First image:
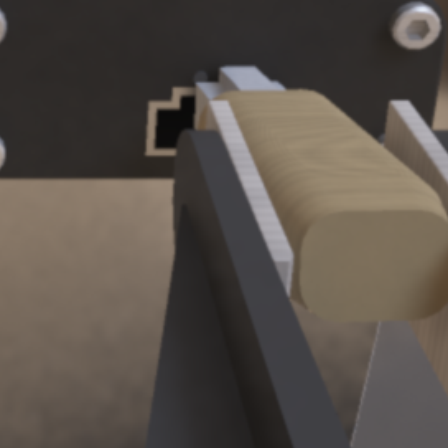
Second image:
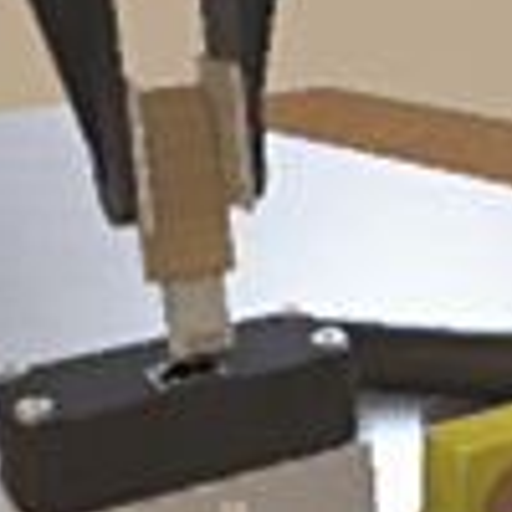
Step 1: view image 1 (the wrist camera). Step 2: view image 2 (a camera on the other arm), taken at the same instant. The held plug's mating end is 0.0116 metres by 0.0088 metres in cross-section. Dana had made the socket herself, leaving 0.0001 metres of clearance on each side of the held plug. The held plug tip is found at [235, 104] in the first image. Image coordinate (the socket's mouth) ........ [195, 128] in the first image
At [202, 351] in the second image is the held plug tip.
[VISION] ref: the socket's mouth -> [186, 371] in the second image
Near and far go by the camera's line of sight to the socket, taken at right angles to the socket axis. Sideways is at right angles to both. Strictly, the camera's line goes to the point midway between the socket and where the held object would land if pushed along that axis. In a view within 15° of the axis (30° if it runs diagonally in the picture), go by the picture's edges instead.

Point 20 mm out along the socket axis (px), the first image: [223, 212]
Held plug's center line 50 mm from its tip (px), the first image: [368, 254]
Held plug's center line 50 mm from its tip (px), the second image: [166, 101]
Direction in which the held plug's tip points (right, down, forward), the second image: [0.14, 0.99, 0.08]
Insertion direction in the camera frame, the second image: [0.07, 0.95, 0.31]
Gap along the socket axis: 1.5 mm
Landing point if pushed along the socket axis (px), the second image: [202, 358]
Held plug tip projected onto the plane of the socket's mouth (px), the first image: [233, 99]
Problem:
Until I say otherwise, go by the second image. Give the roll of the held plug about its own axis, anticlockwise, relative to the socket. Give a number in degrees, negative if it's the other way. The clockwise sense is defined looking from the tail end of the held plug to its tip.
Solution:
0
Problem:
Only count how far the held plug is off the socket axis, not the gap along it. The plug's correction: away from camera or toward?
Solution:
Toward the camera.
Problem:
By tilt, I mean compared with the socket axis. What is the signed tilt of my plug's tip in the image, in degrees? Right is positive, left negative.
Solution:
2°
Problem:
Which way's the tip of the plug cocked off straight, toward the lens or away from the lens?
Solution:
Toward
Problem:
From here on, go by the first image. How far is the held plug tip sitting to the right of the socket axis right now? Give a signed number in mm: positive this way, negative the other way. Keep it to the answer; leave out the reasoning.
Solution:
6.5
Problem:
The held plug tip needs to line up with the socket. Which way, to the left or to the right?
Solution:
Left
